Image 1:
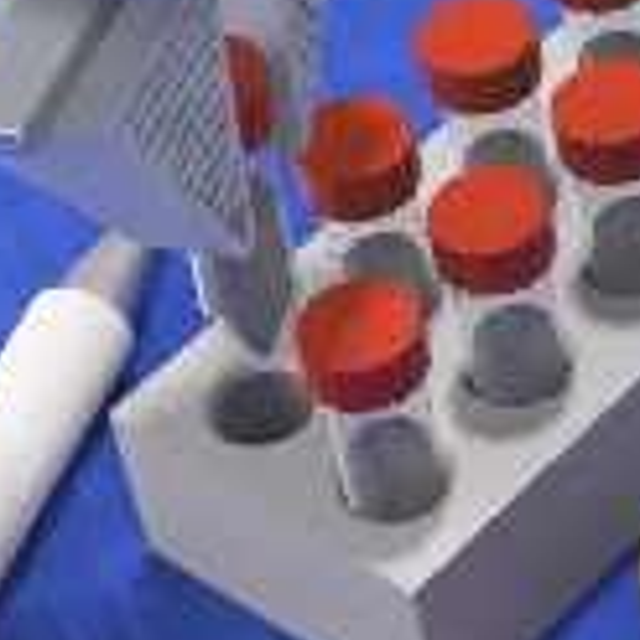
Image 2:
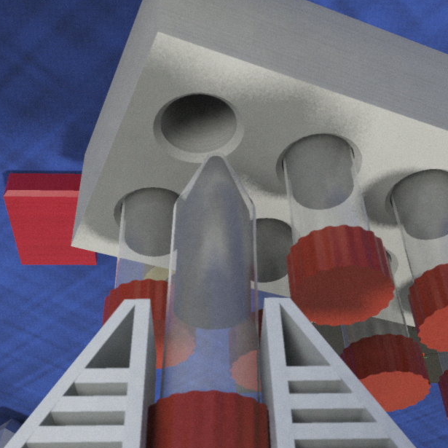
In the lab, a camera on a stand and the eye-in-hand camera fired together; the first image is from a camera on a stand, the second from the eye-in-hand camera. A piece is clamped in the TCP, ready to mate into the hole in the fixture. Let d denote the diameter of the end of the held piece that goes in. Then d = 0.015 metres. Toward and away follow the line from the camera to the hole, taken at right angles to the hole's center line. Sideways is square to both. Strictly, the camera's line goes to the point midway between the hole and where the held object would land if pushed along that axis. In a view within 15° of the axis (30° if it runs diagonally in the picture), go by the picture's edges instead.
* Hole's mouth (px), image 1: [264, 401]
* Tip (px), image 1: [263, 349]
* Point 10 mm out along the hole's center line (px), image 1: [252, 358]
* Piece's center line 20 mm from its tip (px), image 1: [244, 265]
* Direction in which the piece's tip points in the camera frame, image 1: [-0.01, 0.71, 0.71]
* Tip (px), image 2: [216, 158]
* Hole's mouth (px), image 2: [198, 129]
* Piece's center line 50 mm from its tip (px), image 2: [209, 400]
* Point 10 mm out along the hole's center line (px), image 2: [199, 163]
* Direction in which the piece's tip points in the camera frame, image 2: [0.02, -0.78, 0.63]
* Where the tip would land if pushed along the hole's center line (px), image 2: [214, 130]
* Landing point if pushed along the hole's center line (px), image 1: [273, 386]
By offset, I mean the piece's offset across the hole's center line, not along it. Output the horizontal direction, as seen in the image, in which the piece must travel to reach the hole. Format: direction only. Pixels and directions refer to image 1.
left
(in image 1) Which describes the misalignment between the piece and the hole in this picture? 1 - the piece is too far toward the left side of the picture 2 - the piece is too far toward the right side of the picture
2
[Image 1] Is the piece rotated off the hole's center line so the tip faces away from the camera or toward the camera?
Away
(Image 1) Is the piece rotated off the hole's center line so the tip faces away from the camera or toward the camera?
Away
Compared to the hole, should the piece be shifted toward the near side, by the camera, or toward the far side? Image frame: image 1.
Toward the near side, 3 mm.
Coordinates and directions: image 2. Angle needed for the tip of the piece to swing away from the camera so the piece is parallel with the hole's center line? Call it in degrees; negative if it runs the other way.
3
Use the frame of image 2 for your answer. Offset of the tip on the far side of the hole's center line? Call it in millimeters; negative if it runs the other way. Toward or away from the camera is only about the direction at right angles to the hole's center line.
0
